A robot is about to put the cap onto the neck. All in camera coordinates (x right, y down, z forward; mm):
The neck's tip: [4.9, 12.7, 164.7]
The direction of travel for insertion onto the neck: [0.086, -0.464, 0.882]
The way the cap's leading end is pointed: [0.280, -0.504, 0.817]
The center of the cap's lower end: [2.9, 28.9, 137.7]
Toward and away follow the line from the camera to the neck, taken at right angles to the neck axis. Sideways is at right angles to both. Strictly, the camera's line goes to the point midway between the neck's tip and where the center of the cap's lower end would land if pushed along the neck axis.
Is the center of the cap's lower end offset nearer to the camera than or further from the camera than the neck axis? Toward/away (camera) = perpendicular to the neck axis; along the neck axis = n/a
Further

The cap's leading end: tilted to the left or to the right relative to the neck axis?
Right

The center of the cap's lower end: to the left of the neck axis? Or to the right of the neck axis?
Right

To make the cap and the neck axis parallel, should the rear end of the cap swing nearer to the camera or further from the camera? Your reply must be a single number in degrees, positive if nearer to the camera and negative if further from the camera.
5
